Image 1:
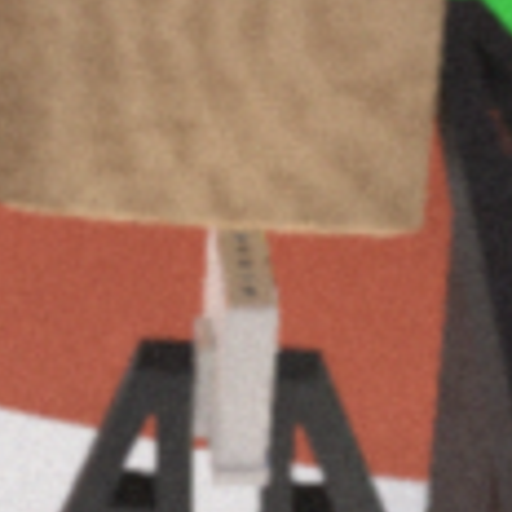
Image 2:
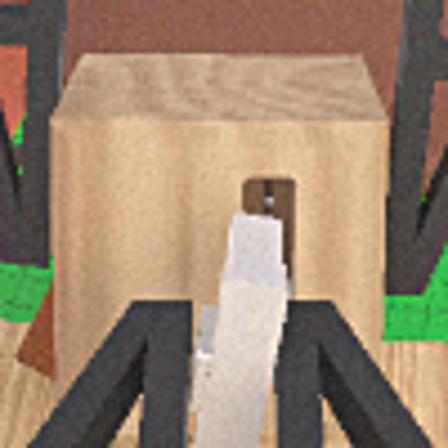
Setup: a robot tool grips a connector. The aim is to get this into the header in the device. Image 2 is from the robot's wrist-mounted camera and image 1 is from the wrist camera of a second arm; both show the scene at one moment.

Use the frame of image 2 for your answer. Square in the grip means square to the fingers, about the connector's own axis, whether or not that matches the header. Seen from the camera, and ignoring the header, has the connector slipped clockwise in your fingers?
Yes
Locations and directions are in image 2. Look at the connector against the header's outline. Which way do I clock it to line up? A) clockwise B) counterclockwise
B
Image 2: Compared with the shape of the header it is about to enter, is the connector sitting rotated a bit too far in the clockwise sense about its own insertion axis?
Yes
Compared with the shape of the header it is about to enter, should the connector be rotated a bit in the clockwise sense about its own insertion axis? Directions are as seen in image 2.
No
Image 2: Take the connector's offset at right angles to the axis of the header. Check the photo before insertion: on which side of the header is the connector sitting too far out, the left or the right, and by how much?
The left, 2.7 mm
